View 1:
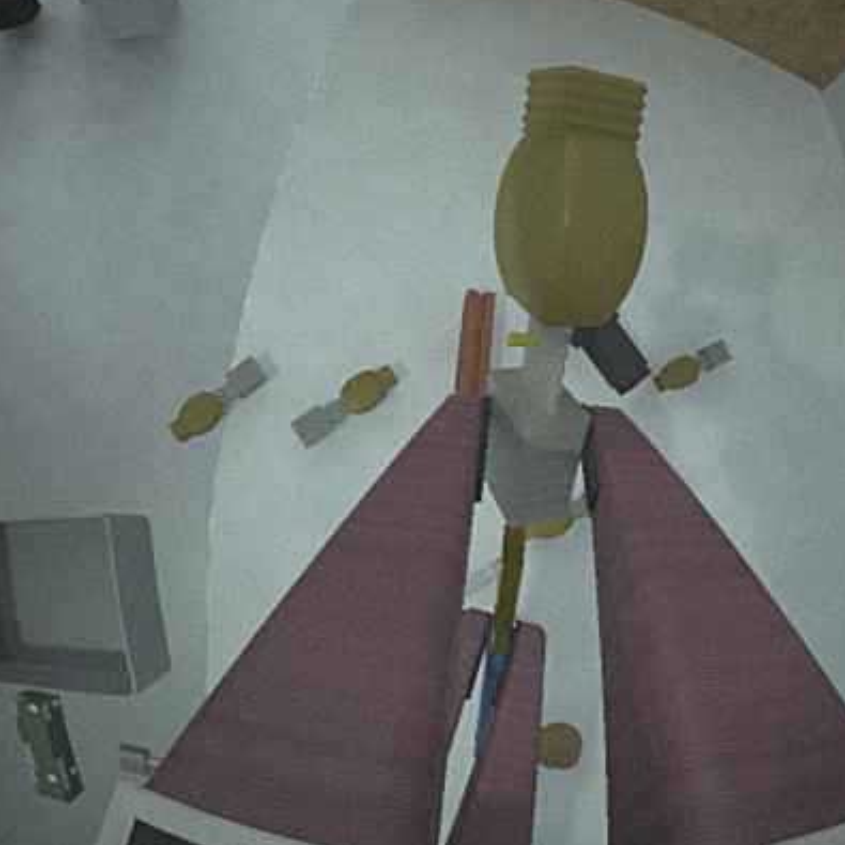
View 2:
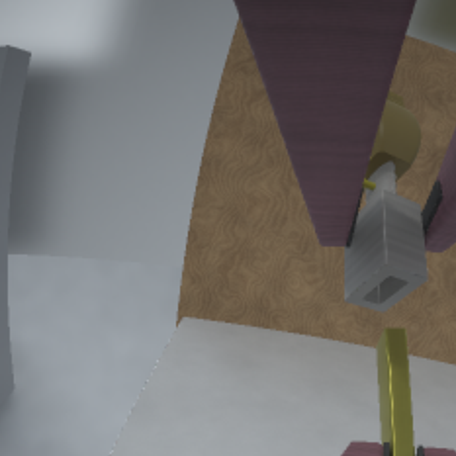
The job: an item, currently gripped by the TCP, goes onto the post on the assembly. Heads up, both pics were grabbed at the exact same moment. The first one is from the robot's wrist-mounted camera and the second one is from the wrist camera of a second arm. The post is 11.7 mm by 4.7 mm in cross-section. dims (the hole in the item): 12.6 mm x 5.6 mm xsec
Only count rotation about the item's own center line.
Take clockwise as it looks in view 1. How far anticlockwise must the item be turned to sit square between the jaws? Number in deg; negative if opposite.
-22
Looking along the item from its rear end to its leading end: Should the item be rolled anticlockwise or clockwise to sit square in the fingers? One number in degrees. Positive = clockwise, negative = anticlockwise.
22
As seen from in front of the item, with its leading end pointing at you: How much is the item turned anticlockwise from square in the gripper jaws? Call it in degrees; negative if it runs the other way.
-22
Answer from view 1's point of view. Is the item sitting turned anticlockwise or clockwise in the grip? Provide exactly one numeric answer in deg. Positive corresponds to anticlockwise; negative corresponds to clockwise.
22
